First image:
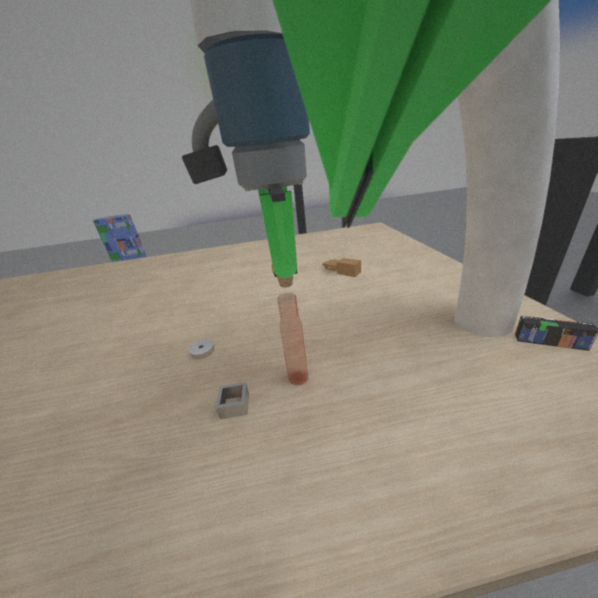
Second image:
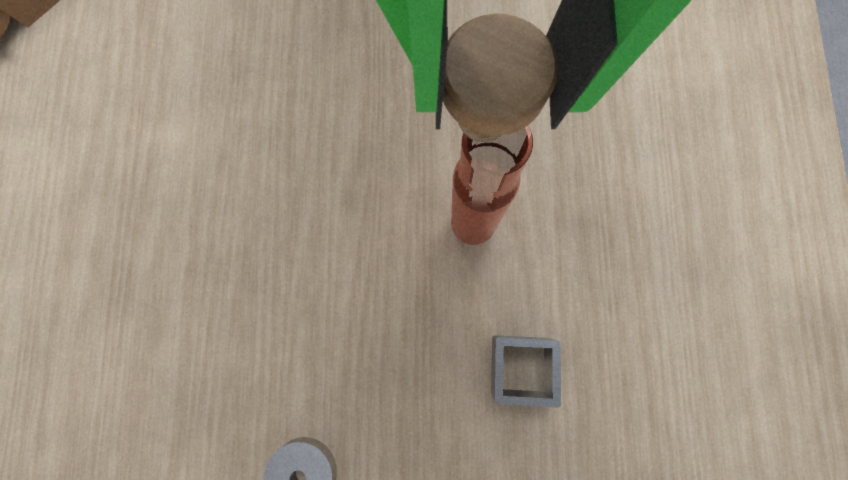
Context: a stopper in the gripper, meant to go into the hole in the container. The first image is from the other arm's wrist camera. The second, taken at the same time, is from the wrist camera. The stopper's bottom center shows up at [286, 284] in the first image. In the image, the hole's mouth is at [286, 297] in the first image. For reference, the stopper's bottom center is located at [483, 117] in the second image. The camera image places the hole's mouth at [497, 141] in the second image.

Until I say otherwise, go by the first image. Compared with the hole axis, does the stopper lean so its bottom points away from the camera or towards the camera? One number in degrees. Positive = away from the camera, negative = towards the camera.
3
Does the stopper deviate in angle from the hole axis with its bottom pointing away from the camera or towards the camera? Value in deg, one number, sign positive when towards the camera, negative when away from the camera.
-3
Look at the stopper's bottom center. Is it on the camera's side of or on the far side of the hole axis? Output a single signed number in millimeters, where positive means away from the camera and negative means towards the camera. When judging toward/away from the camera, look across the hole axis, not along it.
5.2
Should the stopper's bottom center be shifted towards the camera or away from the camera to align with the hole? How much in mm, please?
5.2 mm towards
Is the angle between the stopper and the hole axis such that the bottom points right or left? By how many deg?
0 degrees
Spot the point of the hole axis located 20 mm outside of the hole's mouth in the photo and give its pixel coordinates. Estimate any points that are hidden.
[284, 280]
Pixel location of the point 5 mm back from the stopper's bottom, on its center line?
[285, 280]
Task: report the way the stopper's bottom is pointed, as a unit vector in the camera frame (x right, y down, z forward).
[0.09, 0.84, 0.53]
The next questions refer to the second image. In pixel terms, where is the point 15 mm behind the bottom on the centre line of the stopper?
[492, 88]
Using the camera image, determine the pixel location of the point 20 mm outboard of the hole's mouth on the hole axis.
[506, 110]
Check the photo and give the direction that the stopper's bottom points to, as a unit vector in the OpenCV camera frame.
[0.00, 0.16, 0.99]
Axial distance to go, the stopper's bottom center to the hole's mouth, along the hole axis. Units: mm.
13.0 mm
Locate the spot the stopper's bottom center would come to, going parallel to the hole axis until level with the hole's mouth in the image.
[480, 136]
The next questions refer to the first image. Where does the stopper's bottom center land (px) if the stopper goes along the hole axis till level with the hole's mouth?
[287, 294]
